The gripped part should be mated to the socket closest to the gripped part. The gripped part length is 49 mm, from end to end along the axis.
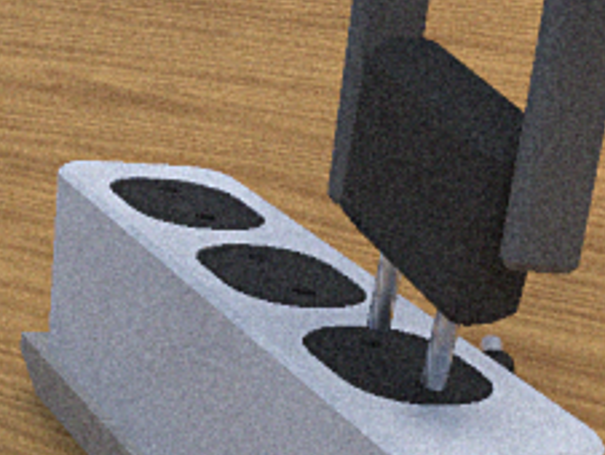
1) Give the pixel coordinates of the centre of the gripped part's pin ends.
(404, 356)
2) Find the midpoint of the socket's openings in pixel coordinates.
(398, 363)
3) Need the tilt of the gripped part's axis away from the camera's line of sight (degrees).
60.3°
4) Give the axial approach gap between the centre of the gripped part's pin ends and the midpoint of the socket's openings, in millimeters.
3.4 mm
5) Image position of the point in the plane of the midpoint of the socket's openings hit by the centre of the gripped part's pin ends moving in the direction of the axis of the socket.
(401, 374)
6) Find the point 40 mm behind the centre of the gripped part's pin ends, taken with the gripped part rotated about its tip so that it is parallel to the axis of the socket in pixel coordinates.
(446, 123)
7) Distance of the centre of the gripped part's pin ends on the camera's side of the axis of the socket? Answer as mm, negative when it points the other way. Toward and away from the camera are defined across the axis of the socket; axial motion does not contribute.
+5.1
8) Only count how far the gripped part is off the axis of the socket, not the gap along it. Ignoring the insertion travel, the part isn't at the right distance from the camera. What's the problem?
It's too close to the camera.
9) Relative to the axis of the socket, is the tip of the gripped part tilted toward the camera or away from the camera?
Away
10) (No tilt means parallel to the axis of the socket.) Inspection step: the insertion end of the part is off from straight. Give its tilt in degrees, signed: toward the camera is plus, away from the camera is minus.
-10.1°
